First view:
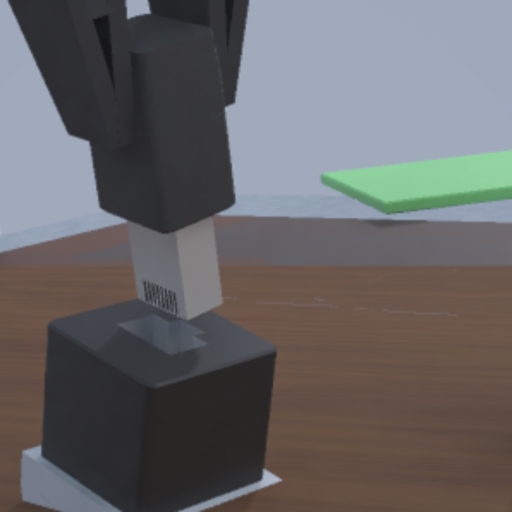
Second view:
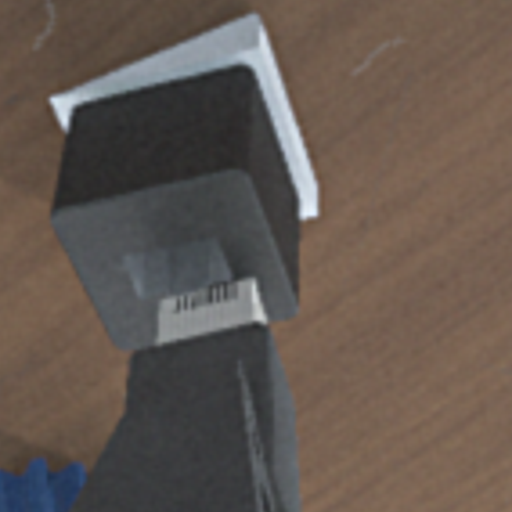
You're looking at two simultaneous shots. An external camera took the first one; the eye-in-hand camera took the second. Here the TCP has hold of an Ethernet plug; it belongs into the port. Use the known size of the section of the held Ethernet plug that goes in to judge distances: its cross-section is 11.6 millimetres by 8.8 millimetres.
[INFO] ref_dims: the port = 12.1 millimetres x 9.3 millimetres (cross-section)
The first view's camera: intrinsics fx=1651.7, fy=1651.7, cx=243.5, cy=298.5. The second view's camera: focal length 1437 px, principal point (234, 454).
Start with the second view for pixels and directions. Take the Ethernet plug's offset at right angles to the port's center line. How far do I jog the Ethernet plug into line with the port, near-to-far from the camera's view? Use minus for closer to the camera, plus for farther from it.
-4 mm
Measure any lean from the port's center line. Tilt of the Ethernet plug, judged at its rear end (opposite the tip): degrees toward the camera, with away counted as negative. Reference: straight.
11.4°
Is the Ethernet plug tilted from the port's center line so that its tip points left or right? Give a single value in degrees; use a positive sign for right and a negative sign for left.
-1.4
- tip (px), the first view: (180, 302)
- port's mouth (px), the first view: (162, 334)
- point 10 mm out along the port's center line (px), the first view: (167, 269)
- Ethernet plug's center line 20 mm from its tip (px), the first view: (163, 175)
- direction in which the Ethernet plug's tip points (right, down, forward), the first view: [0.10, 0.90, 0.43]
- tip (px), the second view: (213, 310)
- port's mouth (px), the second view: (177, 268)
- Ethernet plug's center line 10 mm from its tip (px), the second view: (213, 356)
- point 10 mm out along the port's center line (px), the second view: (171, 325)
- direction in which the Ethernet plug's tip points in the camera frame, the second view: [0.00, -0.61, 0.79]
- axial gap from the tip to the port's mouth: 3 mm
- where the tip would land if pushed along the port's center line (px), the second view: (214, 296)
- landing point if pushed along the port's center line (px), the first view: (178, 318)
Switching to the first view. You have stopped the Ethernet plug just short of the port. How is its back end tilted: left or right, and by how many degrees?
Left, 11.3°
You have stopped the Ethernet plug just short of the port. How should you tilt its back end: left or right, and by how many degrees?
Right, 11.3°
